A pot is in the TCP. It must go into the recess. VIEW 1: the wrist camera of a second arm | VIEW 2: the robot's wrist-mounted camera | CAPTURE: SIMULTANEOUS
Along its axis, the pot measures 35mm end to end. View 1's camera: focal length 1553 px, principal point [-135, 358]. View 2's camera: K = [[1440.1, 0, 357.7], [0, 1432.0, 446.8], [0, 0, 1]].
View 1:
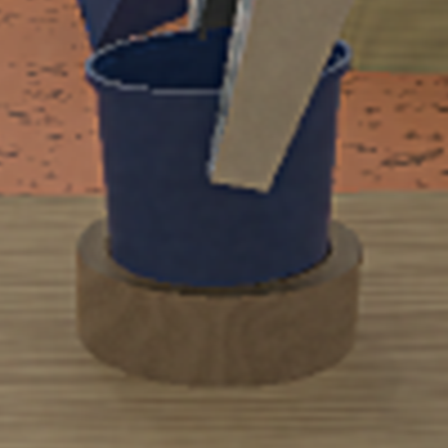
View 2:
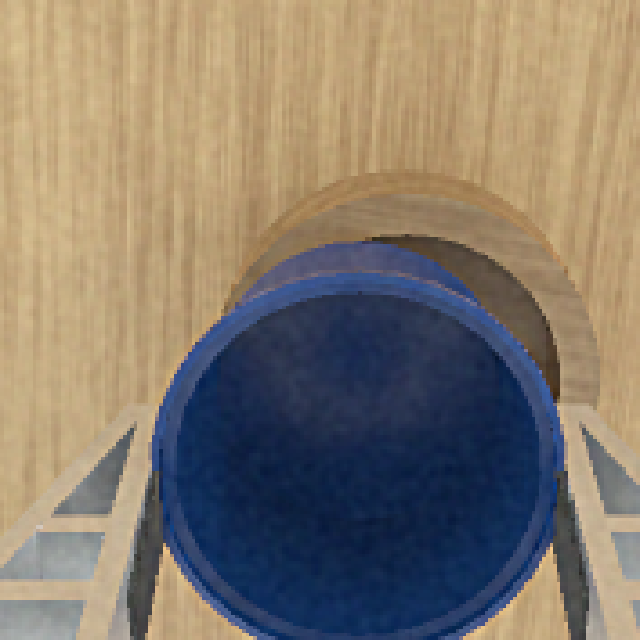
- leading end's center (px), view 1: [217, 246]
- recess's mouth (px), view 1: [217, 243]
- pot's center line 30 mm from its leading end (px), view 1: [216, 83]
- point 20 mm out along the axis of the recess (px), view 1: [220, 138]
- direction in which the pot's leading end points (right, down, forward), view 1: [0.10, 0.91, 0.41]
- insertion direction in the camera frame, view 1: [0.06, 0.91, 0.42]
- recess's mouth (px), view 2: [404, 387]
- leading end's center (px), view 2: [358, 387]
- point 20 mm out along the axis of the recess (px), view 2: [408, 441]
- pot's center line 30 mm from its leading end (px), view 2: [358, 463]
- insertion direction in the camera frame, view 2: [0.01, -0.36, 0.93]
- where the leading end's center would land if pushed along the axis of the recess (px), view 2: [358, 383]
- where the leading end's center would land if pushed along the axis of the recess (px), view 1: [217, 255]
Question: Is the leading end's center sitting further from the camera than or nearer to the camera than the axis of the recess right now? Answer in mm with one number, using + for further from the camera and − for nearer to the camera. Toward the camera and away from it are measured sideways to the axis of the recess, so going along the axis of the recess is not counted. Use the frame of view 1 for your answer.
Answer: -6.1
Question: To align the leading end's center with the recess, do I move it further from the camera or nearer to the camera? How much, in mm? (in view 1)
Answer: further, 6.1 mm
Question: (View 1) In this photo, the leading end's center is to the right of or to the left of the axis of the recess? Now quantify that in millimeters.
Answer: right, 0.2 mm
